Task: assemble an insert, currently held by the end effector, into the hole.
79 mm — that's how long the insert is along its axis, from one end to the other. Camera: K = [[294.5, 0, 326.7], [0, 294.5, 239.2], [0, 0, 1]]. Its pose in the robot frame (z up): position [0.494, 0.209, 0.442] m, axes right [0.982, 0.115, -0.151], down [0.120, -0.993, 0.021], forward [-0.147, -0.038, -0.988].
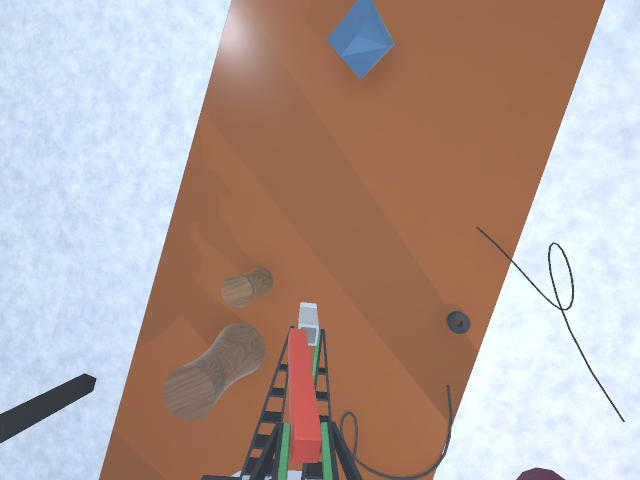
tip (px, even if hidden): [296, 335]
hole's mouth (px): [307, 335]
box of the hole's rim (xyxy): [298, 326, 316, 343]
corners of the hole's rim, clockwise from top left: [300, 326], [316, 328], [314, 343], [298, 342]
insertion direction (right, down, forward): [-0.07, -0.05, 1.00]
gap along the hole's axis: 6.1 mm
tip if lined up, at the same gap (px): [307, 339]
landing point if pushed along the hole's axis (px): [297, 332]
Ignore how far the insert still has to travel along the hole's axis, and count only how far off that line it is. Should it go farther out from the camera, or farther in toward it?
Farther out from the camera, 1.8 mm.
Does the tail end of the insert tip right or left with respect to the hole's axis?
right
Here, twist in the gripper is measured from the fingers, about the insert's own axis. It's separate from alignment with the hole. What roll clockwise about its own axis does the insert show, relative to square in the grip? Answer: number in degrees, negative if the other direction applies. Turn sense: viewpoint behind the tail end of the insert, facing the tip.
8.9
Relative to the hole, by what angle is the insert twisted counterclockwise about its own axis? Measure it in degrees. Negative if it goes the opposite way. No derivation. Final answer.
-2.0
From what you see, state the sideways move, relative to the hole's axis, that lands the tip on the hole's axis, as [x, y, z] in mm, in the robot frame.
[6.6, -1.4, -1.5]
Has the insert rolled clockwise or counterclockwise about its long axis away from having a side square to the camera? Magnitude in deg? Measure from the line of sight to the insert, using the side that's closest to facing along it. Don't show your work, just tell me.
clockwise, 13.6°
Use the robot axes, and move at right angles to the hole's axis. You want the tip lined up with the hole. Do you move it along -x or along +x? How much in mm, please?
+x, 6.6 mm
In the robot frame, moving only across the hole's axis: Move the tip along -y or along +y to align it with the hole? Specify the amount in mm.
-y, 1.4 mm
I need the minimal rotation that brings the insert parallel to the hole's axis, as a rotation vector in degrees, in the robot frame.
[-6, -5, 1]
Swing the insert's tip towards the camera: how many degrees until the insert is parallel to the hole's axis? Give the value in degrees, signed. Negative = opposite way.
-6.5
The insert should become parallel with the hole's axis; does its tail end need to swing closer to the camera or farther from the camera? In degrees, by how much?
closer, 6.5°
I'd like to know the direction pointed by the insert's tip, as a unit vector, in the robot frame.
[-0.30, 0.11, -0.95]
